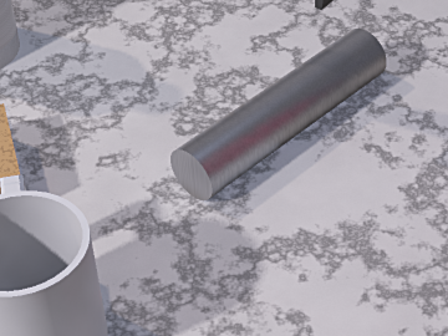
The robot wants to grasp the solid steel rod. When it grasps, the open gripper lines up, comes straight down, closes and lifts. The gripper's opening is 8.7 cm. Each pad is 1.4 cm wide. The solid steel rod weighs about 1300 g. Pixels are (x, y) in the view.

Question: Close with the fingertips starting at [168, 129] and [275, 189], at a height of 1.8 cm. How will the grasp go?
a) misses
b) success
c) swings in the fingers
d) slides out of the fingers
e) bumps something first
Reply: c
